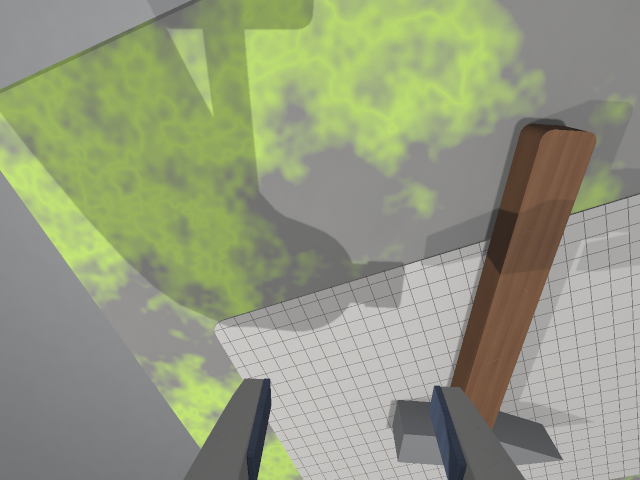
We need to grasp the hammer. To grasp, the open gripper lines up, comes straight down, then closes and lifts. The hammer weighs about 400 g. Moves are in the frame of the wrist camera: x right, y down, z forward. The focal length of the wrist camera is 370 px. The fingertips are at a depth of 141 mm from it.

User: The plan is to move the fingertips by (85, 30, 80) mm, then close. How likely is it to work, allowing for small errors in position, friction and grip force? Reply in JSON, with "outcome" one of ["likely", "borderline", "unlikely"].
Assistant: {"outcome": "likely"}
